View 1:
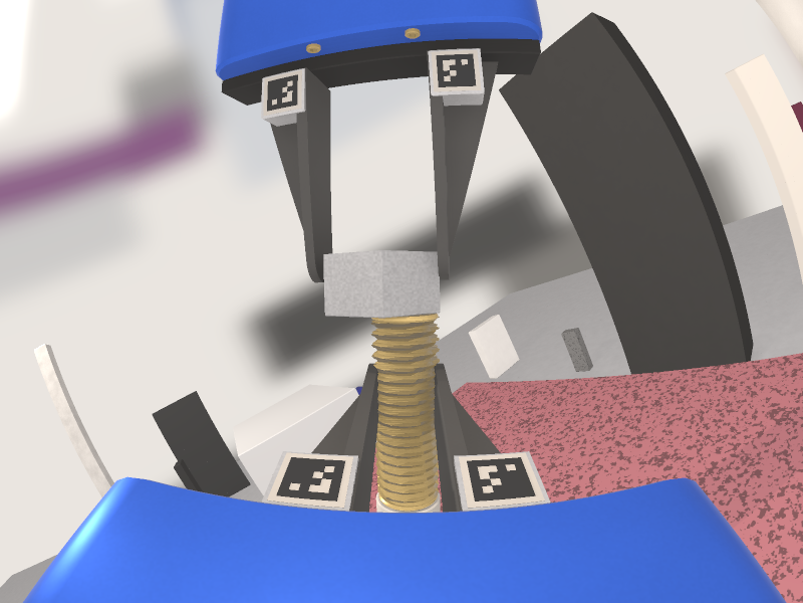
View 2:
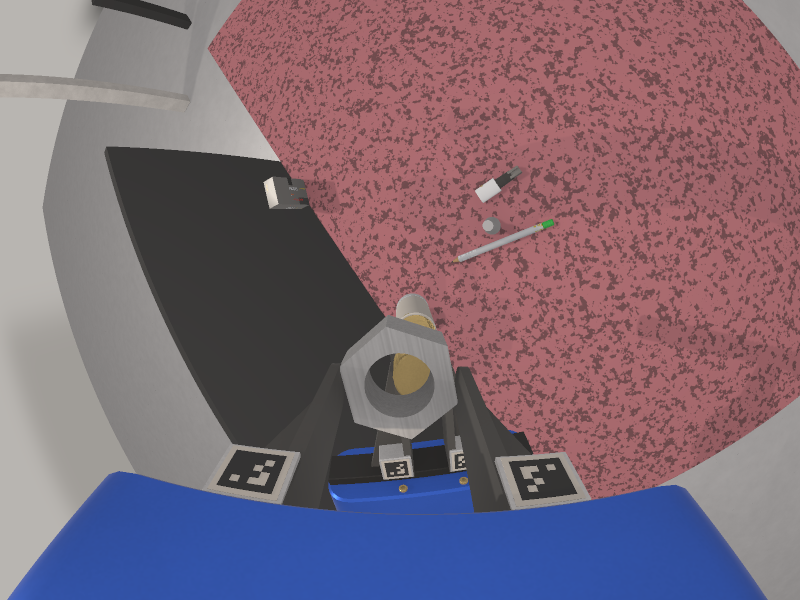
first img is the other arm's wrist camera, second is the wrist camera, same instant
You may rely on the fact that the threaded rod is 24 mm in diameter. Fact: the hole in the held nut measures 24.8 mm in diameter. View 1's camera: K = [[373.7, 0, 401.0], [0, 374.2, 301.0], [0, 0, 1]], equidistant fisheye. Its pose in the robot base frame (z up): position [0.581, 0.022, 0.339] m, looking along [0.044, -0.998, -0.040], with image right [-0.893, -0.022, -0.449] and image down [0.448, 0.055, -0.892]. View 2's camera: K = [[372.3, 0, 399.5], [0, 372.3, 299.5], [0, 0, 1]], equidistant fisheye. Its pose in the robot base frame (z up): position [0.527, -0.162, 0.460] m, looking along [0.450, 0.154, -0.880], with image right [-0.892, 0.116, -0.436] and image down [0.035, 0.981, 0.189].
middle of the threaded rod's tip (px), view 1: [404, 313]
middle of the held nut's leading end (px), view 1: [382, 311]
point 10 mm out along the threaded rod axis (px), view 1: [404, 284]
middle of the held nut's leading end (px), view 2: [399, 367]
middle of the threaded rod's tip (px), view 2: [421, 378]
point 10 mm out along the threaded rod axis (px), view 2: [422, 387]
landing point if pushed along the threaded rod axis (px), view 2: [399, 366]
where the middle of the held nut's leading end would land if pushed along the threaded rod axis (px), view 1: [382, 312]

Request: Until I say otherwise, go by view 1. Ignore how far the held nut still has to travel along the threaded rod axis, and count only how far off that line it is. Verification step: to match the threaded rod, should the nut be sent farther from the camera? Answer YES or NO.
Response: NO

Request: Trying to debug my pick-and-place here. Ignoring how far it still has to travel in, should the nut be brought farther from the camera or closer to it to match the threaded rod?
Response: Closer

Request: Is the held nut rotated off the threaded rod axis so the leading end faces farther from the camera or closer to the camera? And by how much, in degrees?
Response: 0°
